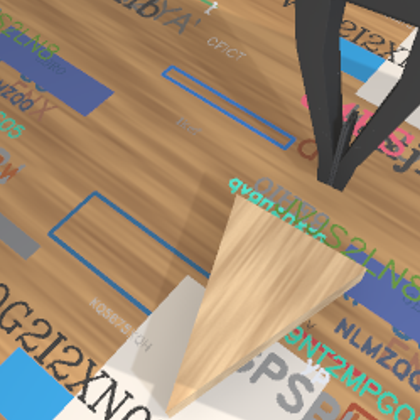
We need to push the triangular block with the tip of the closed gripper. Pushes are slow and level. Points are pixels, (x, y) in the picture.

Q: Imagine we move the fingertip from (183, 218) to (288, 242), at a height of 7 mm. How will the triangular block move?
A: It slides, and turns clockwise by about 40° (seen from above).
